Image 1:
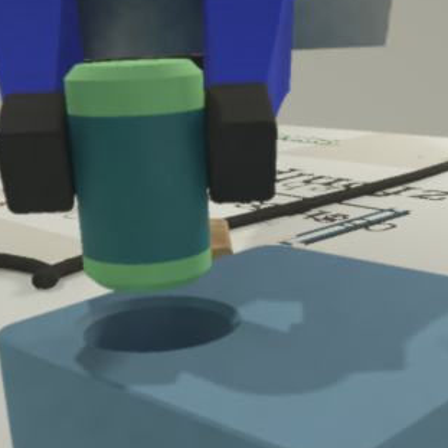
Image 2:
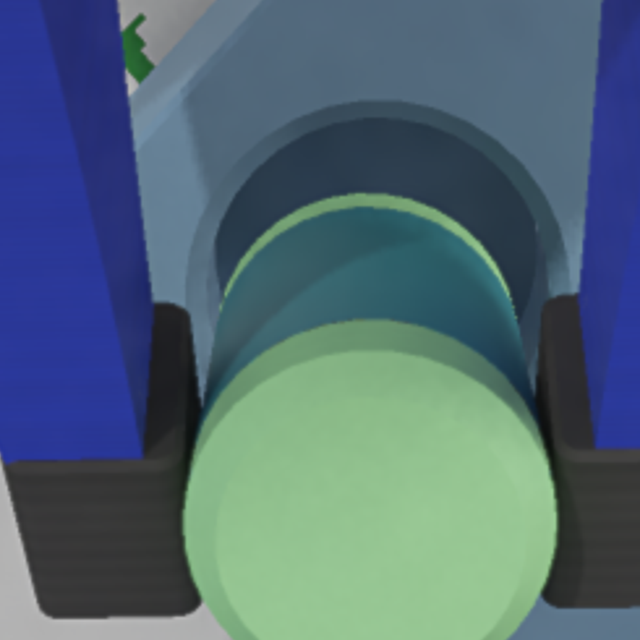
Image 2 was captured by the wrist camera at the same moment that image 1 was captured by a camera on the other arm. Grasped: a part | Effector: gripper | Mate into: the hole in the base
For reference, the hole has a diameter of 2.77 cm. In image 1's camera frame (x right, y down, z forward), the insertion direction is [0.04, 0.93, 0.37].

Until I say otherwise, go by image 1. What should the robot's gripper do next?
It's lined up and straight, so slide it straight in.
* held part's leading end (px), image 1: [148, 276]
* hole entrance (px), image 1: [157, 321]
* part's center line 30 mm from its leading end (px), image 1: [135, 103]
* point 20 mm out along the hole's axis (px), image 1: [149, 213]
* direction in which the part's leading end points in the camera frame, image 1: [0.04, 0.93, 0.37]
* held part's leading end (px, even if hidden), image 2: [366, 339]
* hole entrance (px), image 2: [377, 304]
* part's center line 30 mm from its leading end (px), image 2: [369, 503]
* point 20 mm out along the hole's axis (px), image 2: [381, 396]
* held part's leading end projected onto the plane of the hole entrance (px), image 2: [365, 303]
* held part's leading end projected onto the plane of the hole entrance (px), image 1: [152, 321]
